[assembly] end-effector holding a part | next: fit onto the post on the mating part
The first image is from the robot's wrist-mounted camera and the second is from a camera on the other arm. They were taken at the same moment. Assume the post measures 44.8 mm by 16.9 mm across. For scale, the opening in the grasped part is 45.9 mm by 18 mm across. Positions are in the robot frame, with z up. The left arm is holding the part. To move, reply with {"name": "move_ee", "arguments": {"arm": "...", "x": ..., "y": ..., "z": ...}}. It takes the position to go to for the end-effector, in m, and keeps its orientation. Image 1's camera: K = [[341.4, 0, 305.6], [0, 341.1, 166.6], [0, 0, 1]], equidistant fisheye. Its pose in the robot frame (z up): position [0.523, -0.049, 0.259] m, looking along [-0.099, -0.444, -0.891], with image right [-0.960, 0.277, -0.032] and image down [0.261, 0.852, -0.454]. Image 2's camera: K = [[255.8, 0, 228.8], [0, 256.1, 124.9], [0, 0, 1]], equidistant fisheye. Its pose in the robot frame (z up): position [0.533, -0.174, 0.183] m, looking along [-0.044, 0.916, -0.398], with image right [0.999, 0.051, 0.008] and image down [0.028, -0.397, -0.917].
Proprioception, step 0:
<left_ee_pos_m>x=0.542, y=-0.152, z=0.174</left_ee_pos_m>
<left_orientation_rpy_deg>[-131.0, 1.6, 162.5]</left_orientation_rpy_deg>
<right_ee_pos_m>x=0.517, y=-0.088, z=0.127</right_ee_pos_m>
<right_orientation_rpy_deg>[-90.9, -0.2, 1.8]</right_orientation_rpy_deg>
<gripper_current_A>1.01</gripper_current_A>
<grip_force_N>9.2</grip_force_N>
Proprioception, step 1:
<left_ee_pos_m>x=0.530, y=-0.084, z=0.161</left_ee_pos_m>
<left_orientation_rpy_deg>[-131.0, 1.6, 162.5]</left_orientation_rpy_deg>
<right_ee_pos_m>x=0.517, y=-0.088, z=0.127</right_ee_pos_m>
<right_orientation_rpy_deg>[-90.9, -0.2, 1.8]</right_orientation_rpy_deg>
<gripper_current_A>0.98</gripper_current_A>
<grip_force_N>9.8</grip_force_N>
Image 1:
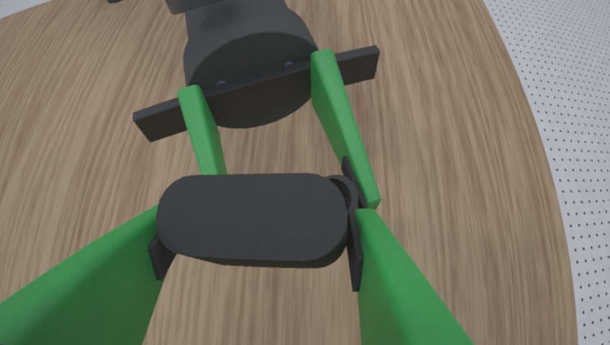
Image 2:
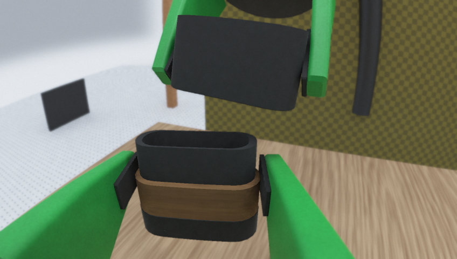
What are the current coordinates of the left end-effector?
x=0.530, y=-0.084, z=0.161
